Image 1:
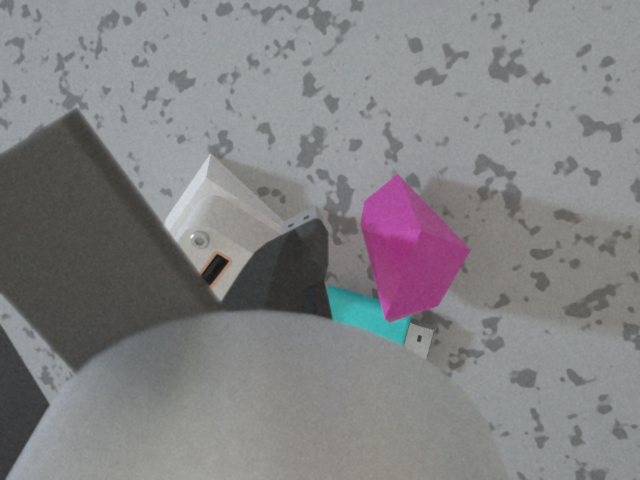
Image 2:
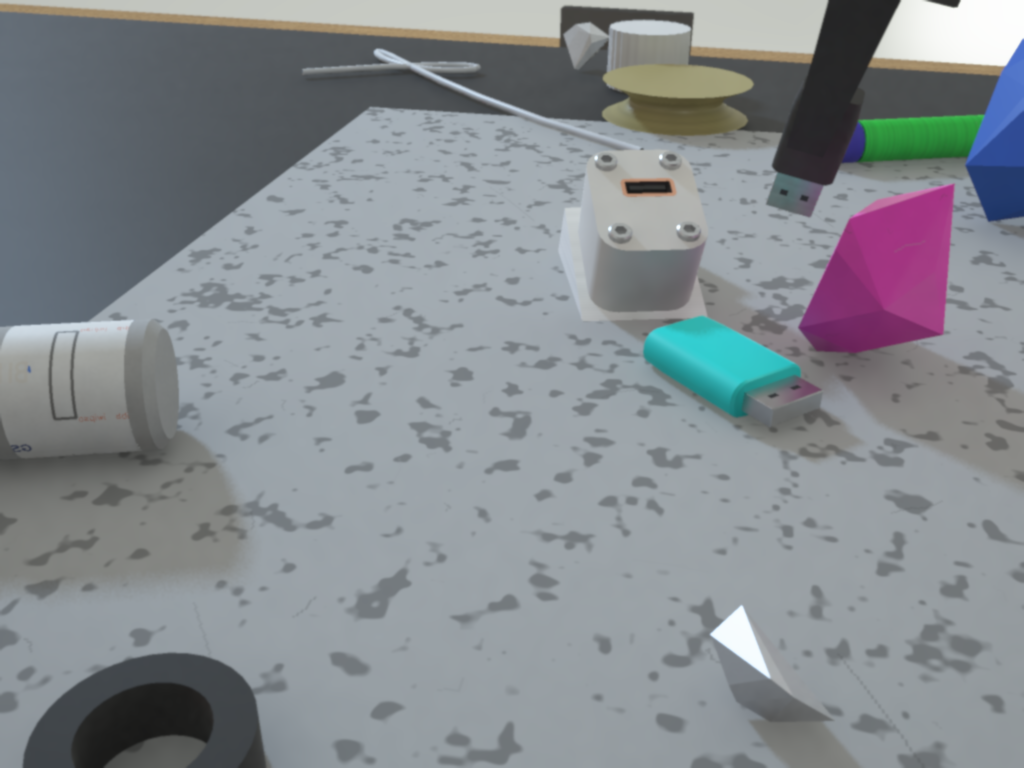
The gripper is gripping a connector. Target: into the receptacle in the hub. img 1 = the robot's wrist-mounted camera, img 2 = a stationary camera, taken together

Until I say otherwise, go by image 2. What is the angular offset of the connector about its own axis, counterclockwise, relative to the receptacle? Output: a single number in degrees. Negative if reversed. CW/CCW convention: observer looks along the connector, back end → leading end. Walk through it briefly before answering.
Across its leading end, its midline runs from (766, 199) to (812, 213)
Matched to the receptacle, that would run from (766, 206) to (811, 206)
So it's rolled about 25° clockwise
Answer: -25
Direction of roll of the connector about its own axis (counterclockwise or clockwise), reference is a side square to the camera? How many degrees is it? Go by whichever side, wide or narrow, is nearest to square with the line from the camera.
3° counterclockwise
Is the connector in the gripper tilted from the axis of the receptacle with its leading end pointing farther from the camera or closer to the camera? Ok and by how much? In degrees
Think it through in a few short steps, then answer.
Leading end at (789, 206)
10 mm back along its center line: (800, 176)
If it were straight, that would be at (799, 176)
The difference has a component of 0.3 px farther from the camera
At about 2.59 px/mm, that's 0.3 / 2.59 = 0.1 mm
Its back end leans asin(0.1 / 10) = 1° that way, so its leading end points closer to the camera
Answer: 1° closer
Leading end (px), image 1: (302, 219)
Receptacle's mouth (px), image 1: (213, 269)
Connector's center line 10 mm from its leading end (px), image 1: (301, 233)
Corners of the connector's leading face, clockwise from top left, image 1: (282, 221), (316, 204), (323, 216), (289, 233)
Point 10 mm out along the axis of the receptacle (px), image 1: (207, 286)
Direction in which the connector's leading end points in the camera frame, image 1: [0.02, -0.45, 0.89]
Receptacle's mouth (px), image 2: (648, 187)
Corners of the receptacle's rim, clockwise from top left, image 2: (624, 181), (669, 180), (672, 193), (626, 194)
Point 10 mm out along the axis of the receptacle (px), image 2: (654, 158)
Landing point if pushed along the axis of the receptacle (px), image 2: (785, 216)
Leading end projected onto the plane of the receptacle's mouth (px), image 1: (303, 214)
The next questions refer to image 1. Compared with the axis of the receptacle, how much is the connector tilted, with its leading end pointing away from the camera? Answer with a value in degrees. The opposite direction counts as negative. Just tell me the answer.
+1
